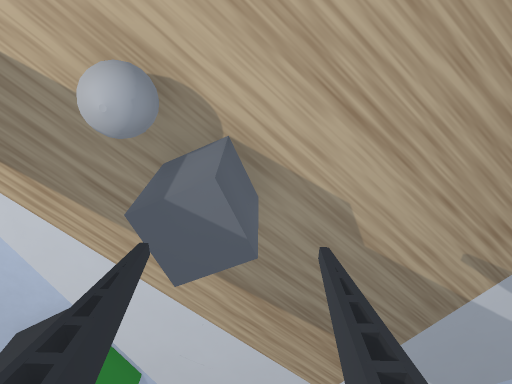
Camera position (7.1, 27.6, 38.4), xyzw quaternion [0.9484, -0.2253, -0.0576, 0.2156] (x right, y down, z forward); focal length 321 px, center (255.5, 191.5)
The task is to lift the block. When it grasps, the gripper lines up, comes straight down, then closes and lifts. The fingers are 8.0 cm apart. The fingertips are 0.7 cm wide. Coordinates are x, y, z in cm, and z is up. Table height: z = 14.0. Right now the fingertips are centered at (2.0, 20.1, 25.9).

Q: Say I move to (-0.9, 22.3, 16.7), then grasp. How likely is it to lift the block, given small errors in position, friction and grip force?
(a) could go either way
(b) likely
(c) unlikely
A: a
